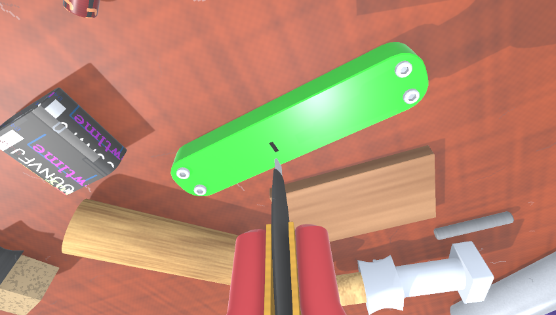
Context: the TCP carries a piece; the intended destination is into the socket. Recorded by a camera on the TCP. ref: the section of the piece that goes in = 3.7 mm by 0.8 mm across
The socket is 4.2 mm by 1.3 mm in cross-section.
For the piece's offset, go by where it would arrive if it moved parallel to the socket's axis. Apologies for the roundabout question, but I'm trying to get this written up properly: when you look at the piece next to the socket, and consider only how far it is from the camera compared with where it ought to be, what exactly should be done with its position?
Move it closer to the camera

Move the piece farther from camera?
No

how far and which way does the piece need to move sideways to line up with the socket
1 mm left

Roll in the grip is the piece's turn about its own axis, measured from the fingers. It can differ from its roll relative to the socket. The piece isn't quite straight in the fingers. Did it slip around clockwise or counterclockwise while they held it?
It slipped around counterclockwise, 13.6 degrees.

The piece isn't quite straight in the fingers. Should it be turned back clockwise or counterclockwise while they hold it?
It should be turned back clockwise, 13.6 degrees.

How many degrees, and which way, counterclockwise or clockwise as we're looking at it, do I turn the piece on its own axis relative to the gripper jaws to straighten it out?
13.6 degrees clockwise
